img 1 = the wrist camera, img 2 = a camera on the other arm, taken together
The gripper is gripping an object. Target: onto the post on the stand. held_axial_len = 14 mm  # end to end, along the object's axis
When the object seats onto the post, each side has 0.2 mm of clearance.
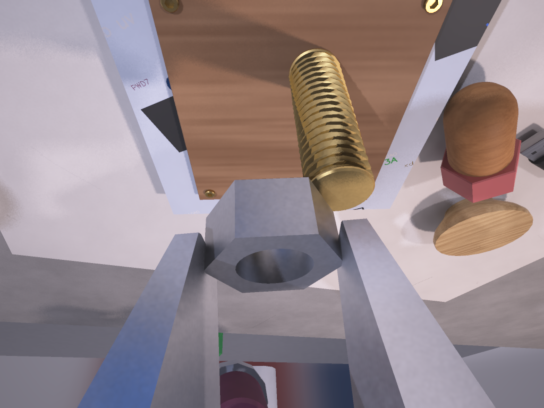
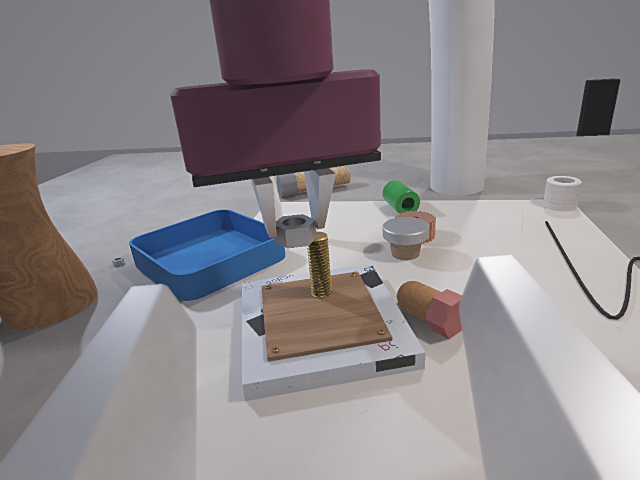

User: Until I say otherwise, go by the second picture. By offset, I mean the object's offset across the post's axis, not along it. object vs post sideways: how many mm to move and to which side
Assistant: 15.0 mm, right

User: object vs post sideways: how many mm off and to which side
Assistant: 15.0 mm, left

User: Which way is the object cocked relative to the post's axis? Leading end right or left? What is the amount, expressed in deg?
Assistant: left, 1°

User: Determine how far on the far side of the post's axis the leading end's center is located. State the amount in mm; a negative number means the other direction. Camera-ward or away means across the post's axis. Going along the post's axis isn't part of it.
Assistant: -7.0

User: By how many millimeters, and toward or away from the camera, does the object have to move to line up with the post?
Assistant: 7.0 mm away from the camera.
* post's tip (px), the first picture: (340, 192)
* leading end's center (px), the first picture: (270, 213)
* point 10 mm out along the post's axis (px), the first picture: (348, 230)
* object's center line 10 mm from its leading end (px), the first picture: (273, 252)
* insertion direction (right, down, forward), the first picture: [-0.05, -0.80, 0.59]
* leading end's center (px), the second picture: (295, 239)
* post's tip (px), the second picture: (316, 235)
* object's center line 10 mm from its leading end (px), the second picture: (294, 226)
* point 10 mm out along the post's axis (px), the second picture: (315, 222)
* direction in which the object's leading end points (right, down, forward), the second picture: [0.05, 0.91, 0.42]
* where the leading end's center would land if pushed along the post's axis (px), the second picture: (296, 241)
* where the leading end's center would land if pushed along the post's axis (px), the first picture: (270, 208)
